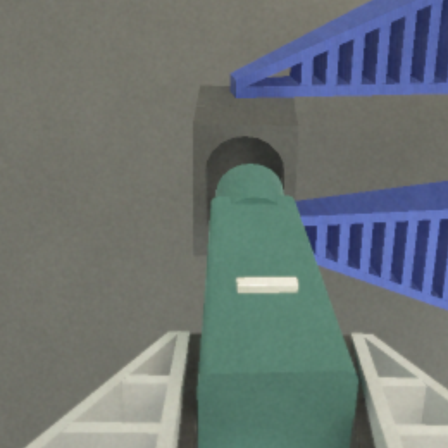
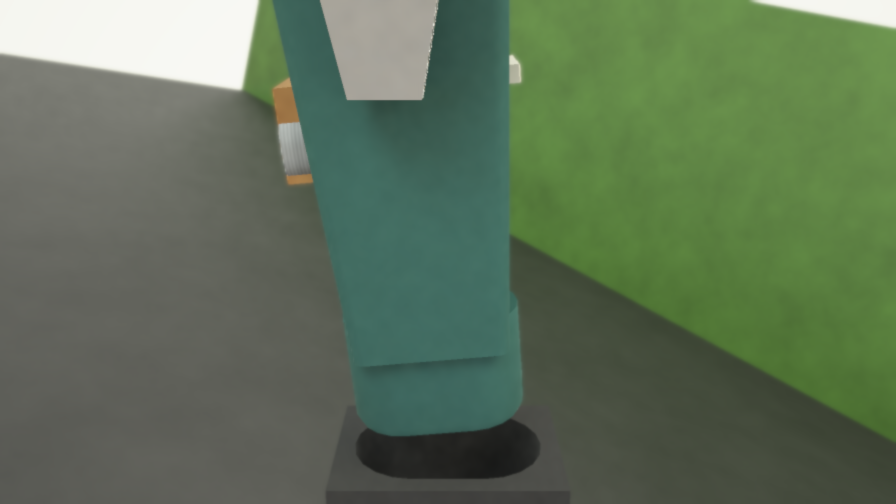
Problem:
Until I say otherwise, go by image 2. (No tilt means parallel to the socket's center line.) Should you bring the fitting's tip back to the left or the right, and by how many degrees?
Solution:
The left, 5.1°
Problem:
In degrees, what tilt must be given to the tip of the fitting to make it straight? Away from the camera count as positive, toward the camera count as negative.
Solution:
-3.1°
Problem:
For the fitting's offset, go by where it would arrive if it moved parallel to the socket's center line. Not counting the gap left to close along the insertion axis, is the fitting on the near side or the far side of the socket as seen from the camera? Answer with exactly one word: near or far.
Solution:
near
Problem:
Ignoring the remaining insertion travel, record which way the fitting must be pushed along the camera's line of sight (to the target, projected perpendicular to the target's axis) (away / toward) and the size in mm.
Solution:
Away, 0.8 mm
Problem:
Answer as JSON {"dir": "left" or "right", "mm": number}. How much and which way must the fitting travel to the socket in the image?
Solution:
{"dir": "right", "mm": 0.9}
